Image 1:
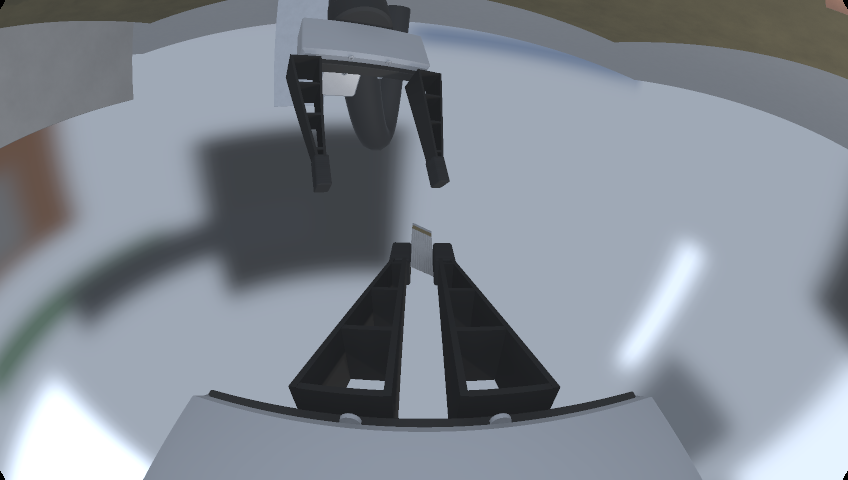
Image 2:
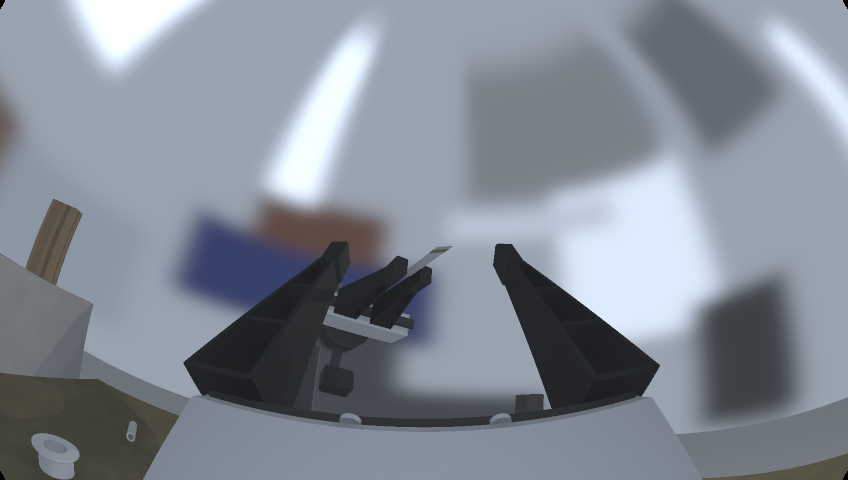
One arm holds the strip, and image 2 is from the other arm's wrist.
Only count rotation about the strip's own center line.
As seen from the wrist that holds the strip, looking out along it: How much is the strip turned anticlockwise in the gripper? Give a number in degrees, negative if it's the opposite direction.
-26
